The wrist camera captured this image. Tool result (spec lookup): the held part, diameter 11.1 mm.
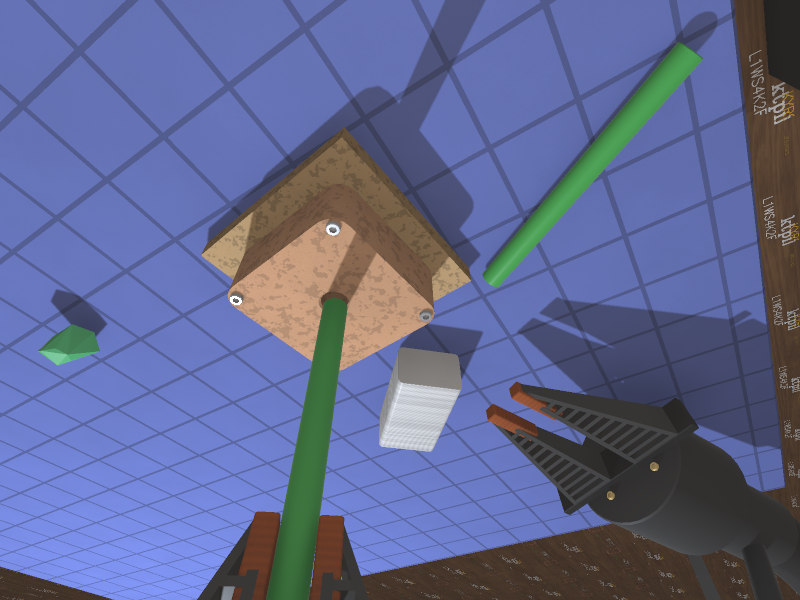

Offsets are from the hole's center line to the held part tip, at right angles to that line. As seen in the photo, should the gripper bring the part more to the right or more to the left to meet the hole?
It should bring it more to the left.
